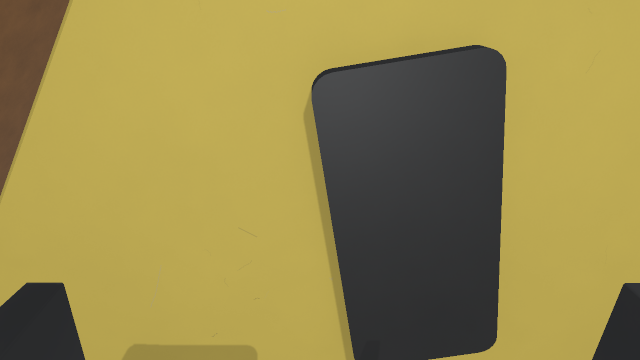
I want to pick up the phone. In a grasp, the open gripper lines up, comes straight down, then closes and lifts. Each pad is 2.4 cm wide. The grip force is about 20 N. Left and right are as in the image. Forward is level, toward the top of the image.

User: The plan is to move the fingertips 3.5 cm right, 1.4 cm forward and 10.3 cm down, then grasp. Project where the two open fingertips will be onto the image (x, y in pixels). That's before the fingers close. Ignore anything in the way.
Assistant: (279, 118) and (532, 123)

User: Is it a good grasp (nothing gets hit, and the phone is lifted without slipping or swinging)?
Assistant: Yes

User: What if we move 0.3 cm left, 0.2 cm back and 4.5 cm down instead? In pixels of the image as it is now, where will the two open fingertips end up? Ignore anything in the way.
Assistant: (142, 224) and (496, 227)

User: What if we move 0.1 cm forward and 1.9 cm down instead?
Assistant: (116, 269) and (555, 270)
